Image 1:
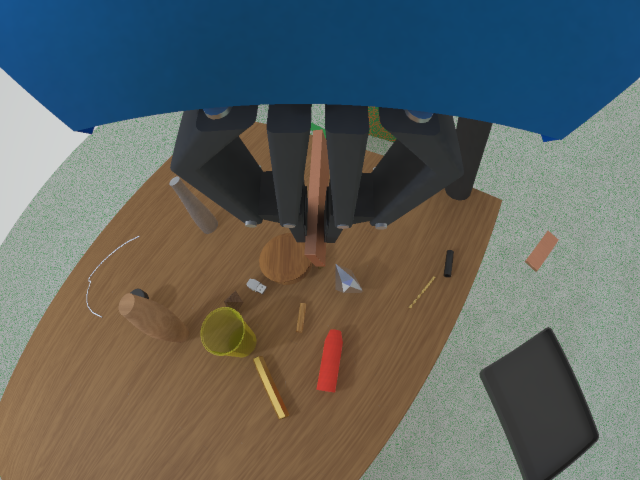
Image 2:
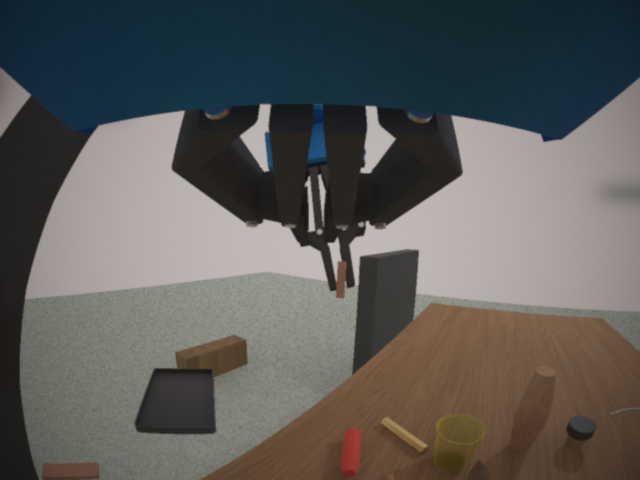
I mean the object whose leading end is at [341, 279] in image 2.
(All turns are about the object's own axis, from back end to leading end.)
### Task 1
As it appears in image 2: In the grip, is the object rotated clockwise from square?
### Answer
yes

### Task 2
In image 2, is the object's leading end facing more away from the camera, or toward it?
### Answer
toward

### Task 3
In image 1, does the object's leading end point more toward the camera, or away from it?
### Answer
away
